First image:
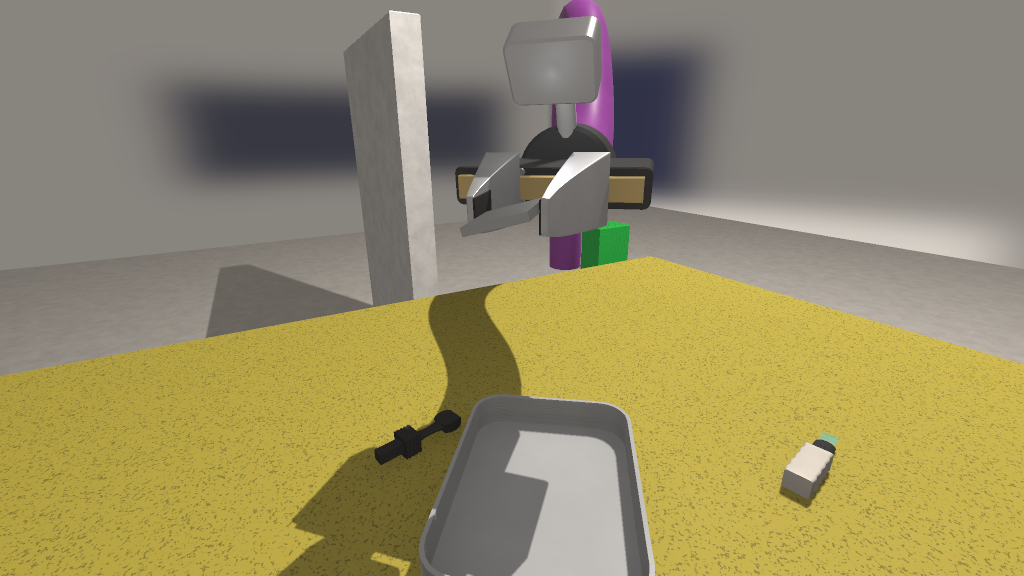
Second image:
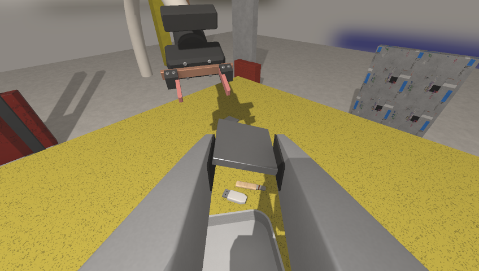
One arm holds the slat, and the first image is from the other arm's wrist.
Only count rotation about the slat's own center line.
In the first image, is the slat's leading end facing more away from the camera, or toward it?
toward

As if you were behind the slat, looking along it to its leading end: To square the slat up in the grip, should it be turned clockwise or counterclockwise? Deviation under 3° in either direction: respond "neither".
counterclockwise

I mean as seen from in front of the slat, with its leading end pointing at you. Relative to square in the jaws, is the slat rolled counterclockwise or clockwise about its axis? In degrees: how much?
counterclockwise, 15°

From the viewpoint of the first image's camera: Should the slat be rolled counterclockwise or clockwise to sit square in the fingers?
clockwise
